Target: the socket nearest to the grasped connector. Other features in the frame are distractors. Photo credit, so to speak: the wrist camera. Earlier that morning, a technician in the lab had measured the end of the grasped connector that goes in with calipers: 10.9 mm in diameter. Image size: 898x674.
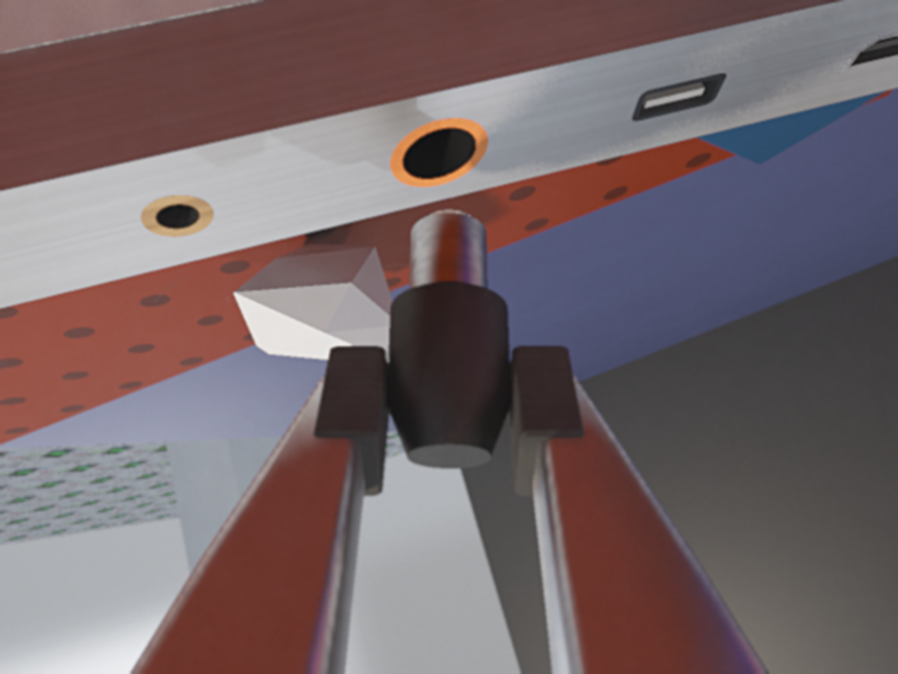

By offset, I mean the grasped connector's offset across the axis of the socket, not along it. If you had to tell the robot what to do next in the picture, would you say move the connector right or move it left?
I'd say move it right.
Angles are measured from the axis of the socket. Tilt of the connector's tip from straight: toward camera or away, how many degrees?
Away, 6°
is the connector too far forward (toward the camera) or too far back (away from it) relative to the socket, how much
too far back, 2.6 mm
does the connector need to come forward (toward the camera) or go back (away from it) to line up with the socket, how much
forward, 2.6 mm
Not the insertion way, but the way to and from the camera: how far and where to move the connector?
2.6 mm closer to the camera
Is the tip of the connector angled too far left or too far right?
Too far right
